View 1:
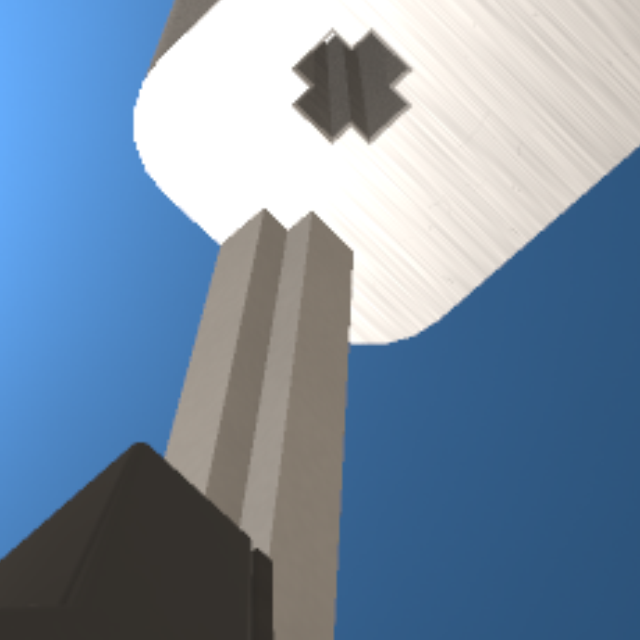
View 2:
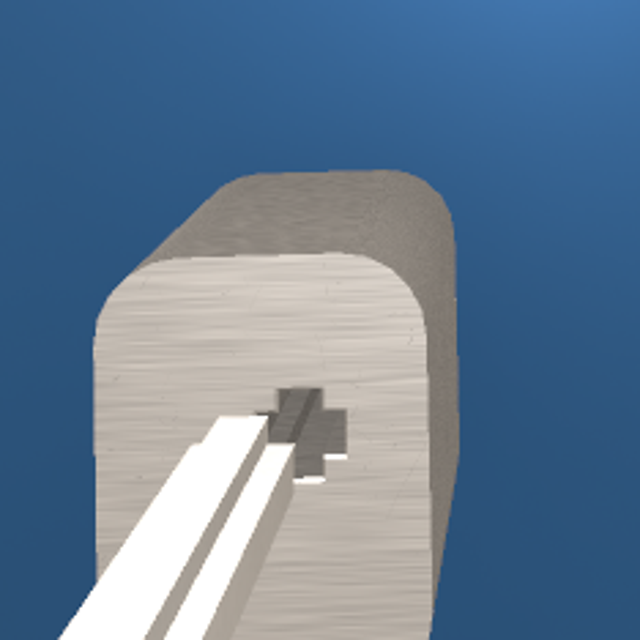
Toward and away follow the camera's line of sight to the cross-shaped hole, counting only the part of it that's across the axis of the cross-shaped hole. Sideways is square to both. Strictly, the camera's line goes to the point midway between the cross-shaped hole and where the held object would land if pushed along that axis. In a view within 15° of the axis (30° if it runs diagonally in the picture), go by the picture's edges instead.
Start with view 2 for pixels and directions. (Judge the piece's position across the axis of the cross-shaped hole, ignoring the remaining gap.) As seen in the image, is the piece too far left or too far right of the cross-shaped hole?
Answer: Too far left
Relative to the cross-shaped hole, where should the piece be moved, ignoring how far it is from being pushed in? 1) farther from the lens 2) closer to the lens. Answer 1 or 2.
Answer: 1
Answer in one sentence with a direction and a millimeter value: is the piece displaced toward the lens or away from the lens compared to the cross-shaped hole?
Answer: It is displaced 7.7 mm toward the lens.
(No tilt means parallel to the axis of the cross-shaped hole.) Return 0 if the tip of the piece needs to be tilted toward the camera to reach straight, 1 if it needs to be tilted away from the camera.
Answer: 0
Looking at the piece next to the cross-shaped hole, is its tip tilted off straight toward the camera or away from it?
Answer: Its tip is tilted off away from the camera.
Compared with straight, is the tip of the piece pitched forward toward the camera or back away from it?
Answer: The tip is pitched back away from the camera.
